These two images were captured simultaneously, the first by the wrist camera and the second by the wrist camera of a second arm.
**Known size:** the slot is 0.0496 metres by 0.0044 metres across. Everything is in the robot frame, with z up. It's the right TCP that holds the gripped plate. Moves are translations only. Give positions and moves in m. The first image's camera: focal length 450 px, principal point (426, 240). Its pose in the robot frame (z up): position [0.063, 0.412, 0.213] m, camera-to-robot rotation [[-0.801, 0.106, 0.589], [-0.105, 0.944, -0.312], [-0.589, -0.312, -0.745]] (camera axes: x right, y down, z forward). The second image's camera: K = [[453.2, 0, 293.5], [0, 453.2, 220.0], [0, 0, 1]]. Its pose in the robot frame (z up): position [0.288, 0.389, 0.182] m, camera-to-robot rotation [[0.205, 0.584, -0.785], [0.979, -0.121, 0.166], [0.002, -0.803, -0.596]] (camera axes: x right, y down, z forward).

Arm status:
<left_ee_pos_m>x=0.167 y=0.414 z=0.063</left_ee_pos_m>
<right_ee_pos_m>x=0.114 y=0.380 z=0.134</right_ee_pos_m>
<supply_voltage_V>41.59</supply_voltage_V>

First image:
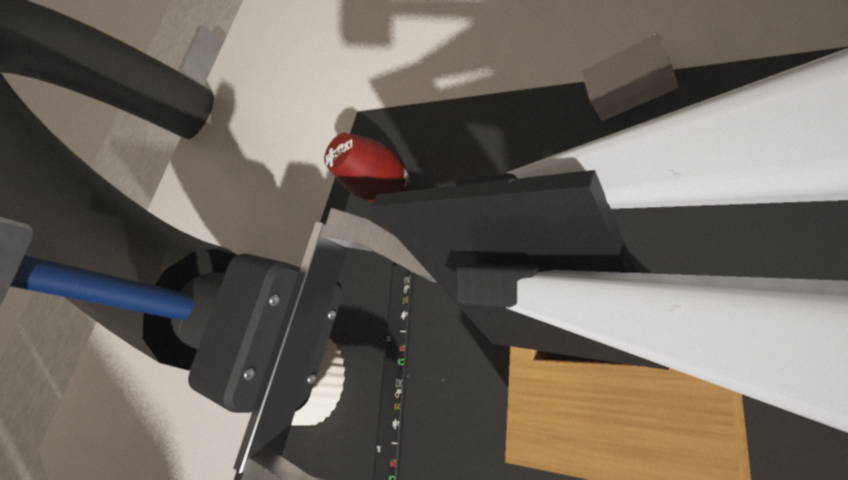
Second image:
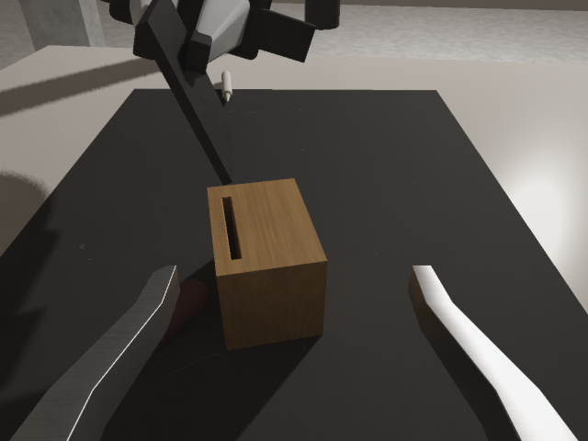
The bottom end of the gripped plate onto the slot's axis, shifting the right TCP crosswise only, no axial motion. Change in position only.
x=0.003 y=-0.002 z=0.000
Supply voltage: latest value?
41.59 V
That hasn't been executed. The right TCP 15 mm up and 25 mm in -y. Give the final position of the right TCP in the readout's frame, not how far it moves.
x=0.114 y=0.355 z=0.149
